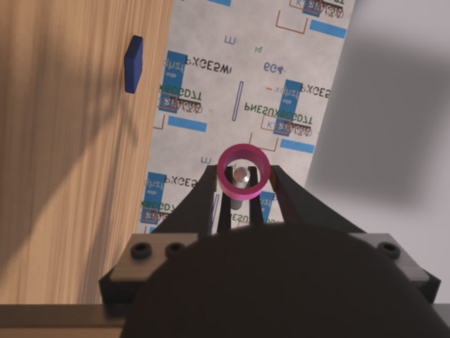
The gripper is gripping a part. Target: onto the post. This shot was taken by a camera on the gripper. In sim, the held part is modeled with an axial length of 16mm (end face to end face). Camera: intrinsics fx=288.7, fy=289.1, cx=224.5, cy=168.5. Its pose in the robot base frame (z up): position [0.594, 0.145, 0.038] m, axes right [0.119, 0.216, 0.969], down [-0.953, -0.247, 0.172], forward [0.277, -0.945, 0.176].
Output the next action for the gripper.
It's lined up and straight, so slide it straight on.

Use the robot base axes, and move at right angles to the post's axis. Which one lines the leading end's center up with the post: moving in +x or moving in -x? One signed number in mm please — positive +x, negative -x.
2.2

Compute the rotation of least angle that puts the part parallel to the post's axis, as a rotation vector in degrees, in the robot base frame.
[0, 0, 0]

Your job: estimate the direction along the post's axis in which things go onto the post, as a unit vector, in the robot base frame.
[0.00, -0.98, 0.21]
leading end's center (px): (241, 176)
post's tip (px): (241, 173)
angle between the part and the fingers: 37 deg
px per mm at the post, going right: 1.8
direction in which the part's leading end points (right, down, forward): [0.00, 0.28, 0.96]
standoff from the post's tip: 2.4 mm
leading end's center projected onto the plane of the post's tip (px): (241, 177)
